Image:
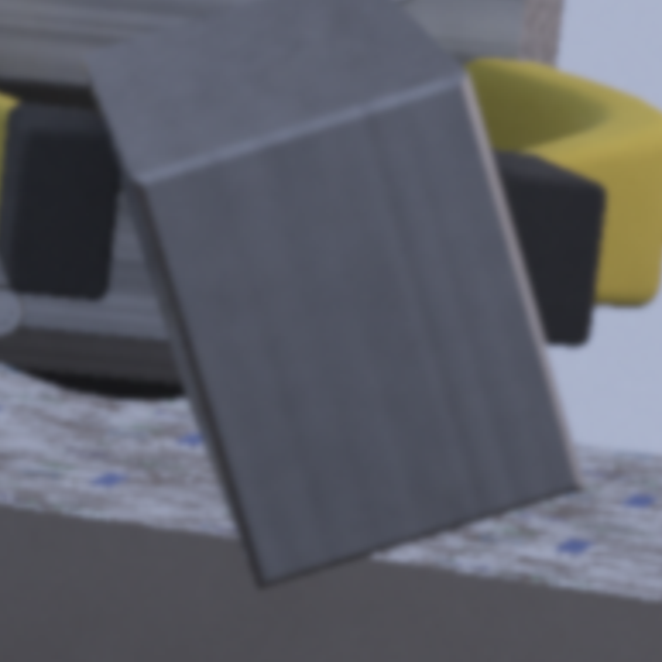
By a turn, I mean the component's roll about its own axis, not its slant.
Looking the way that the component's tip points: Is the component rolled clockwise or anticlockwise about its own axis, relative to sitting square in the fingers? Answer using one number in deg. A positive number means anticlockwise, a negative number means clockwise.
-23
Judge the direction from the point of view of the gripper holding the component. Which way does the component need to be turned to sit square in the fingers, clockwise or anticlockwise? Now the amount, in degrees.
23 degrees anticlockwise
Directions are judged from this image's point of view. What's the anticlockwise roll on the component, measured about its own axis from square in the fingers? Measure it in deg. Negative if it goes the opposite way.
23
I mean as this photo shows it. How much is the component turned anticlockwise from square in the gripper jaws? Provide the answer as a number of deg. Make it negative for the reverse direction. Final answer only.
23
